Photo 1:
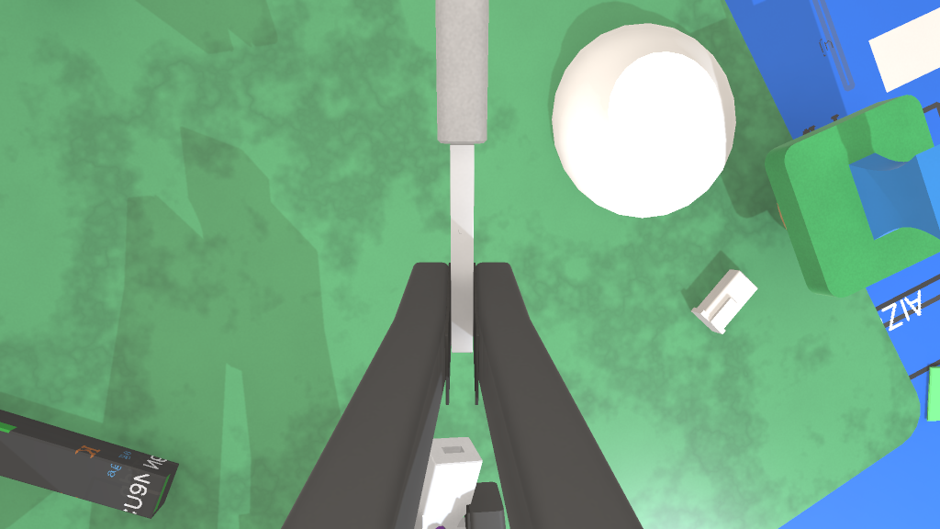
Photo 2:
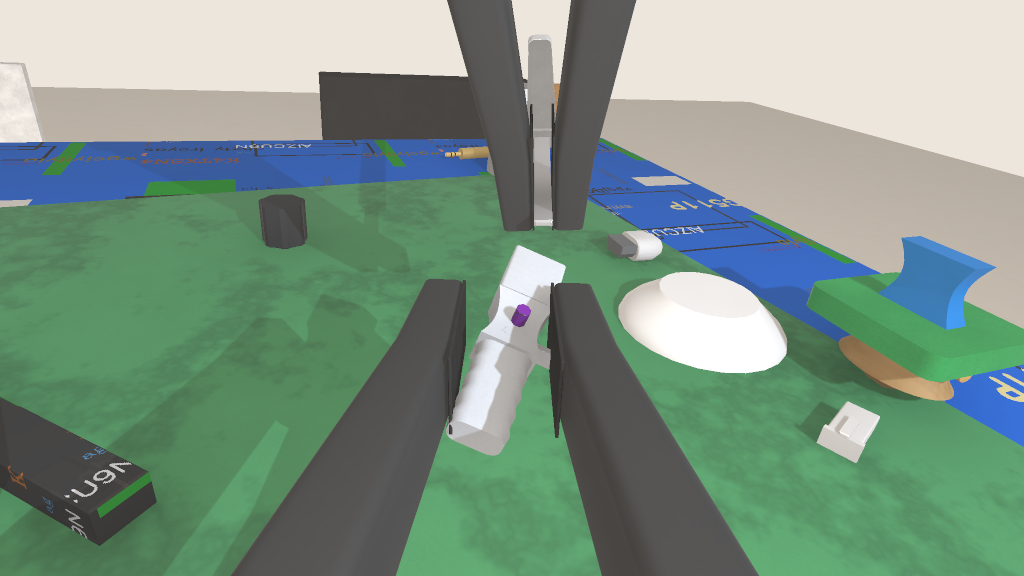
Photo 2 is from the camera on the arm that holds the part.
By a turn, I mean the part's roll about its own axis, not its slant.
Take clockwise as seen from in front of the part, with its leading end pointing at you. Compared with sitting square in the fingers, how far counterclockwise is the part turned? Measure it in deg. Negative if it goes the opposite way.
18
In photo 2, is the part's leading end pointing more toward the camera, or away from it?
Away
